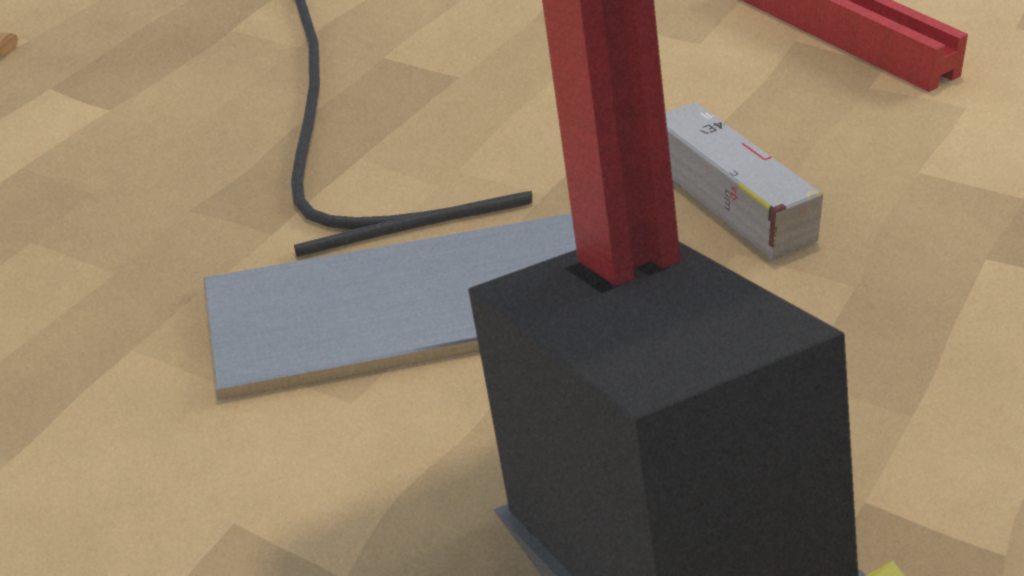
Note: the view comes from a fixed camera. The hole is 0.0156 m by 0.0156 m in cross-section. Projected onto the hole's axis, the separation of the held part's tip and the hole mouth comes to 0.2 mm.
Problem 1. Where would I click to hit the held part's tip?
[628, 262]
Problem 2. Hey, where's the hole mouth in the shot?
[615, 268]
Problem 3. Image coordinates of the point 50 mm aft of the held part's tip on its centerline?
[600, 23]
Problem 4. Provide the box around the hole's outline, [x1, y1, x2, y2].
[567, 245, 664, 292]
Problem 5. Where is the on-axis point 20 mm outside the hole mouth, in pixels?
[603, 176]
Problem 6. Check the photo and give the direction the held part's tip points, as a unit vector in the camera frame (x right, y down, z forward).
[0.14, 0.89, 0.44]
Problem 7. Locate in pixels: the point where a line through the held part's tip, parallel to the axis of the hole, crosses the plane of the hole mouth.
[629, 263]
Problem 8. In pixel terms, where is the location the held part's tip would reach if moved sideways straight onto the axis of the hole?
[615, 267]
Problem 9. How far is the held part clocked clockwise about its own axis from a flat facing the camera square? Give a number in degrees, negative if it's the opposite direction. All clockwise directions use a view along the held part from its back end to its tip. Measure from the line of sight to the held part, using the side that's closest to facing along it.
-28
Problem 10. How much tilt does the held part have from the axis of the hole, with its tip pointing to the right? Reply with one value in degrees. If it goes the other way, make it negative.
0
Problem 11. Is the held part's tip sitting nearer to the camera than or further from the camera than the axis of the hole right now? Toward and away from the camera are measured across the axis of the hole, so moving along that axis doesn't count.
Further
